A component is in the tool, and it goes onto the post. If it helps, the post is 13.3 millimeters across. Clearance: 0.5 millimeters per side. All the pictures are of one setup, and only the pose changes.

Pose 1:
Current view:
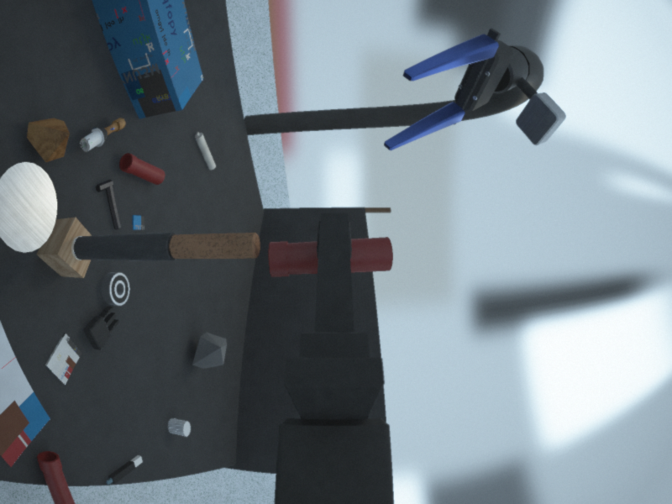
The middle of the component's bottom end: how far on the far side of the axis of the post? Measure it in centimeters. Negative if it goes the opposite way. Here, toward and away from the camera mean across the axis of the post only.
0.3
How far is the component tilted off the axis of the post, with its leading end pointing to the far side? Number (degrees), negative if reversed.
-4
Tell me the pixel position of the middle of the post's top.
(257, 245)

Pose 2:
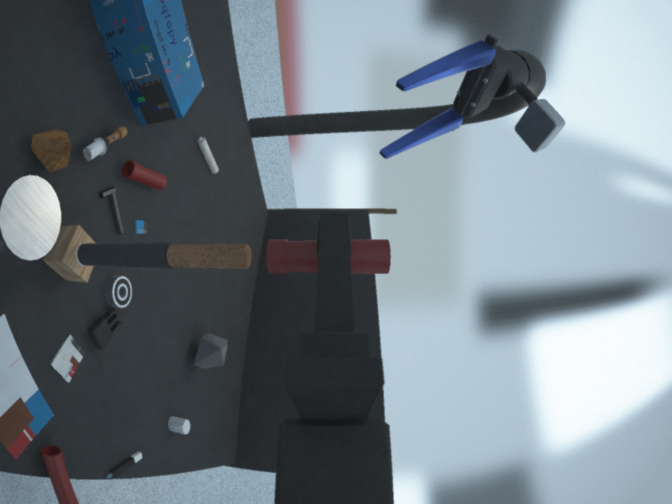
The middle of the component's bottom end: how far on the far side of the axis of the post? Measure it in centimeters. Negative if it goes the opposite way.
0.0
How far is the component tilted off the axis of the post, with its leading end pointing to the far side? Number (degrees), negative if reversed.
0
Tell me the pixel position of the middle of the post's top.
(248, 256)

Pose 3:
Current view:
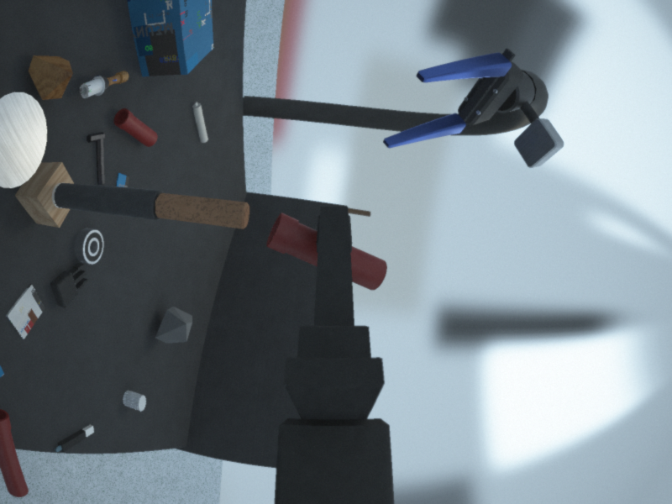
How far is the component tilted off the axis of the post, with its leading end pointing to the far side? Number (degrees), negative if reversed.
-13
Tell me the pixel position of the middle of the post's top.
(246, 215)

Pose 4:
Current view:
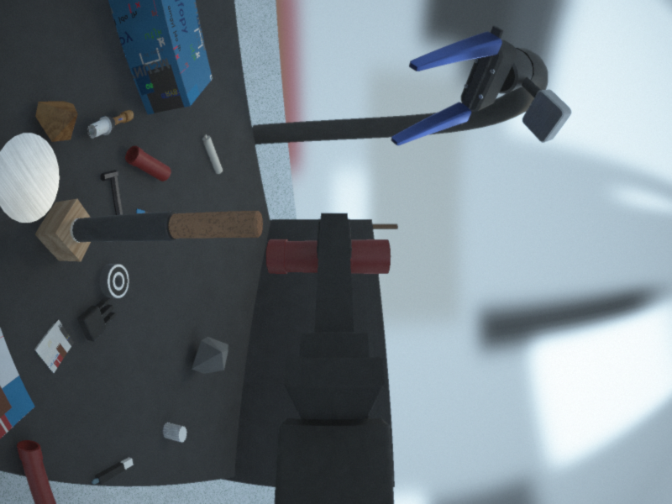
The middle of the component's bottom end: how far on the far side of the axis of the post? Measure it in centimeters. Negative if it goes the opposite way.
1.2
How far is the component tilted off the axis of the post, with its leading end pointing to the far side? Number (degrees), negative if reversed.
0
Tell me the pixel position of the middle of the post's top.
(259, 224)

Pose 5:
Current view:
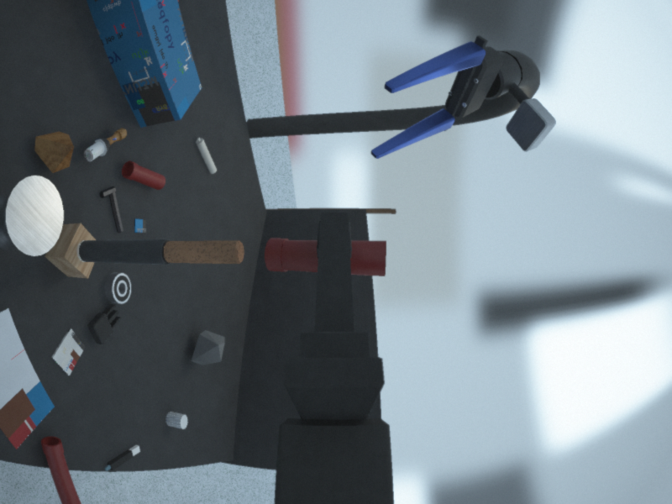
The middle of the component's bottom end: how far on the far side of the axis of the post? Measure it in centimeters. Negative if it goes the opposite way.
-0.1
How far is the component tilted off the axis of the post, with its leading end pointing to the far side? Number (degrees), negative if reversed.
9
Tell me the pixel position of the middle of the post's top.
(240, 252)

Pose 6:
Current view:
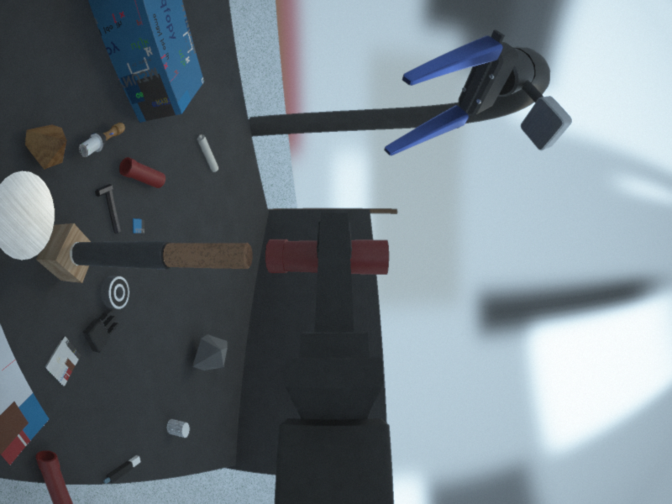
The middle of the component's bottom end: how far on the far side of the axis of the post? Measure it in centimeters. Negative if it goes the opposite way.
1.0
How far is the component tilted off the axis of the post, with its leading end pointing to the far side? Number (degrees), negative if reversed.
4
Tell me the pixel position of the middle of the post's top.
(249, 255)

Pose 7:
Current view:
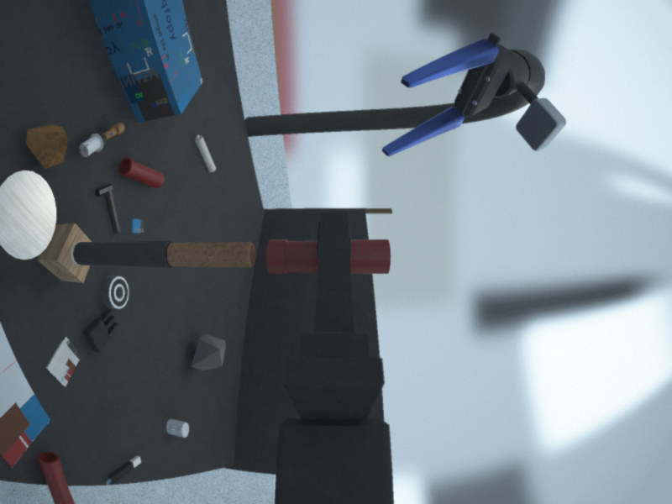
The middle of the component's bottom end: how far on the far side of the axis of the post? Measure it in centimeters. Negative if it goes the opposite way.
0.5
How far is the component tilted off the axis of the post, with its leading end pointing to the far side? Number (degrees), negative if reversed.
1
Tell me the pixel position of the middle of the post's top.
(252, 254)

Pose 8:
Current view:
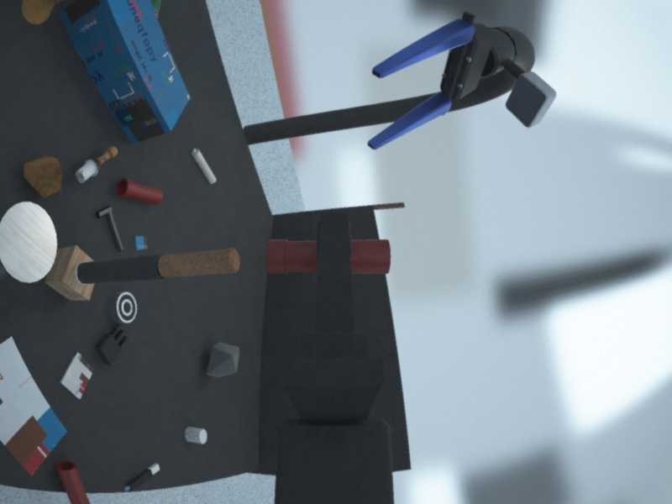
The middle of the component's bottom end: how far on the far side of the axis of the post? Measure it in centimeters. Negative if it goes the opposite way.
0.3
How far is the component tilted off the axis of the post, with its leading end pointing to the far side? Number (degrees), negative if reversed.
-3
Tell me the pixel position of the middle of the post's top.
(236, 260)
